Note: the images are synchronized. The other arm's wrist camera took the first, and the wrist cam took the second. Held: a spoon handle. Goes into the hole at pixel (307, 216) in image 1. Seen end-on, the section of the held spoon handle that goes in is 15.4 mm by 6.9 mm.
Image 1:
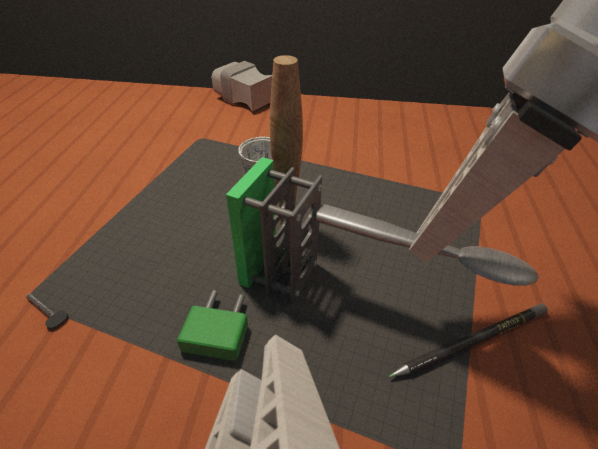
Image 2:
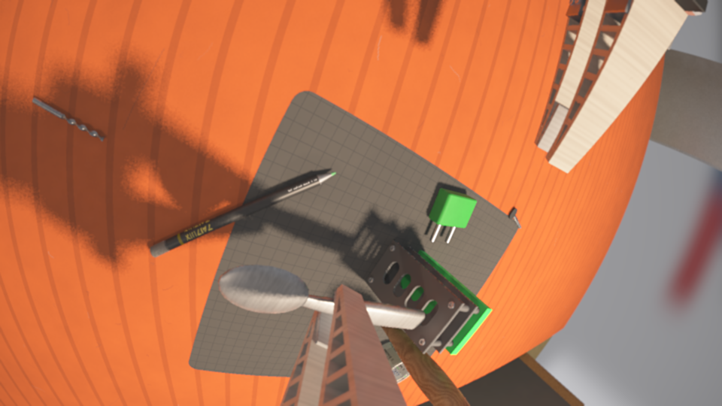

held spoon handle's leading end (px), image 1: [314, 211]
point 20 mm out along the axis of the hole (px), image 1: [338, 225]
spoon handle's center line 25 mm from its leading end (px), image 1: [352, 222]
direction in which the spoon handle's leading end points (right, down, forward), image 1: [-0.91, -0.28, 0.30]
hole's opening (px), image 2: [427, 312]
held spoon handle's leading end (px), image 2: [419, 320]
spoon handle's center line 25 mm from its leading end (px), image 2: [394, 316]
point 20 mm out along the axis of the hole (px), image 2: [408, 309]
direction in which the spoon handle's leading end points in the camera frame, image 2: [0.73, 0.36, 0.58]
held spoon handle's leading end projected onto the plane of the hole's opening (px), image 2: [421, 320]
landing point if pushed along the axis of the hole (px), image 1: [312, 210]
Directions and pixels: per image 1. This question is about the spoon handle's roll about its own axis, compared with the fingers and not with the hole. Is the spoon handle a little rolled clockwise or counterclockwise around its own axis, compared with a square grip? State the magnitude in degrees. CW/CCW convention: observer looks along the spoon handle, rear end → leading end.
9° counterclockwise
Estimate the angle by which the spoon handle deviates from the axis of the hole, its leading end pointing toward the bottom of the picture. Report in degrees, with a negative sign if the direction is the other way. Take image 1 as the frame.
1
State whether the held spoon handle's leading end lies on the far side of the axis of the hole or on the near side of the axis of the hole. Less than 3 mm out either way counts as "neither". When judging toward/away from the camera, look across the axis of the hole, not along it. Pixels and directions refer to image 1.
far side
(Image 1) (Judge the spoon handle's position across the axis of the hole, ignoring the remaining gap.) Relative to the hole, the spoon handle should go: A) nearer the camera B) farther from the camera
A
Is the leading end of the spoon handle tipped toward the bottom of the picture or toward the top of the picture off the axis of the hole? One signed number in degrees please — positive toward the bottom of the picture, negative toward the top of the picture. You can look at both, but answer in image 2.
-1
